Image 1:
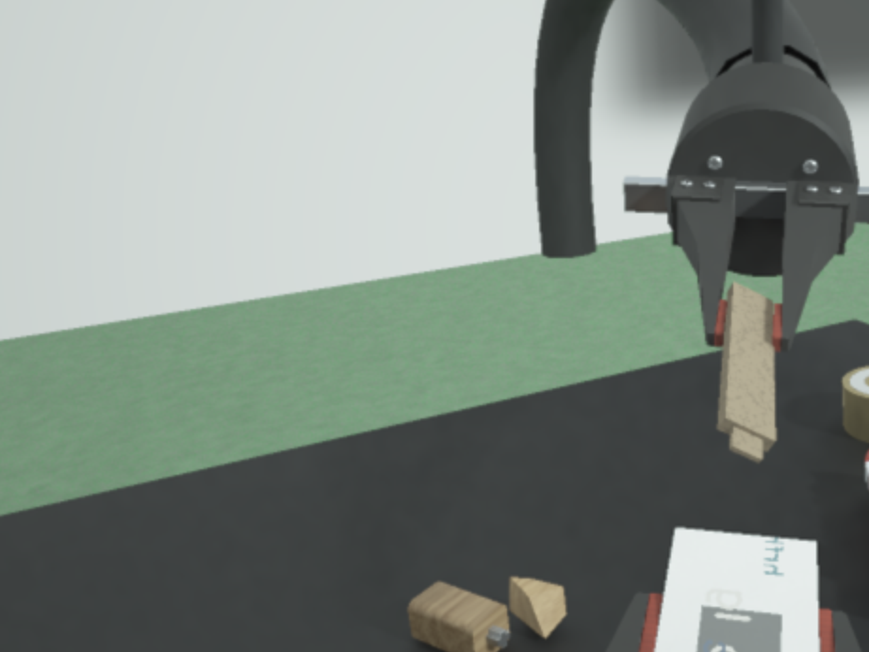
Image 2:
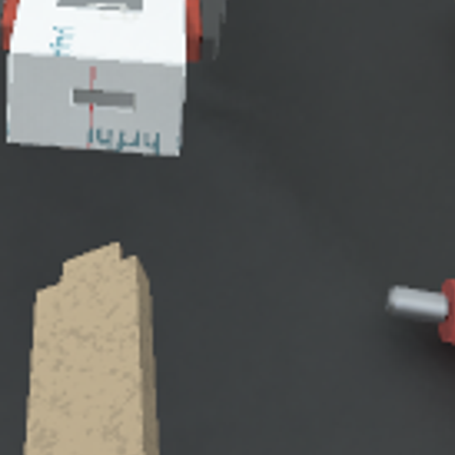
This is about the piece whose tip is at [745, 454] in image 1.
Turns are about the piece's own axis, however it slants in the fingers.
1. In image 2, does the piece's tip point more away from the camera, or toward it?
Away
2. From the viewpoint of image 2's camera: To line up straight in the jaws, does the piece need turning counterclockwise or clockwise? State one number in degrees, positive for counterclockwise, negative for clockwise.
-27
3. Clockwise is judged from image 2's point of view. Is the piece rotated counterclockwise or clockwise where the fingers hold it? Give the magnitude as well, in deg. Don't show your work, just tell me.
27 degrees counterclockwise
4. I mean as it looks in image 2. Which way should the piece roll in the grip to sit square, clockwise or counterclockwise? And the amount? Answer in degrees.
27 degrees clockwise
